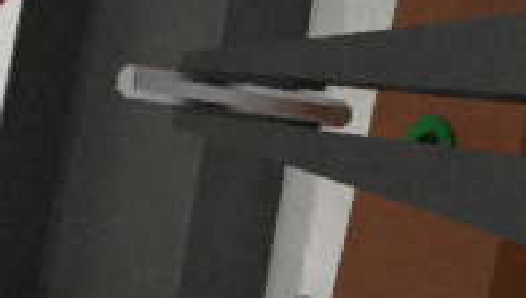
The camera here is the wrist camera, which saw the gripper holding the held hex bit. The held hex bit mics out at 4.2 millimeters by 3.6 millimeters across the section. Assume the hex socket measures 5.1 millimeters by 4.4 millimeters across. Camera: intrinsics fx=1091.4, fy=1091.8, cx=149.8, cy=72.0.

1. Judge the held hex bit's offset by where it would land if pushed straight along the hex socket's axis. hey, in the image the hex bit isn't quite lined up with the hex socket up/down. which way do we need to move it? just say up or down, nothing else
down
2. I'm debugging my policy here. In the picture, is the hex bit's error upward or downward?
Upward
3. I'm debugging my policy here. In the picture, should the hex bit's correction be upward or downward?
Downward
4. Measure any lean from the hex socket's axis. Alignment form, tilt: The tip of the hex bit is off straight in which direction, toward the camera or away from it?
The tip is off straight by 8° away from the camera.
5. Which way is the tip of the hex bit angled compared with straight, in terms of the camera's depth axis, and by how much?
Away from the camera, 8°
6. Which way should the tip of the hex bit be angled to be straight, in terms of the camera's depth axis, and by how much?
Toward the camera, 8°
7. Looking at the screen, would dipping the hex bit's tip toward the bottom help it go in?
Yes
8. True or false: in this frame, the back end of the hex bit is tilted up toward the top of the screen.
False
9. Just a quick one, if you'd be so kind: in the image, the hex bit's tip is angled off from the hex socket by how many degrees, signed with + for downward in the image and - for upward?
-3°
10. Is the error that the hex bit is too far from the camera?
Yes
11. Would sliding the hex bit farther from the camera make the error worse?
Yes
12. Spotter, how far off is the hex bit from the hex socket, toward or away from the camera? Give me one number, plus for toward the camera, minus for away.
-7 mm
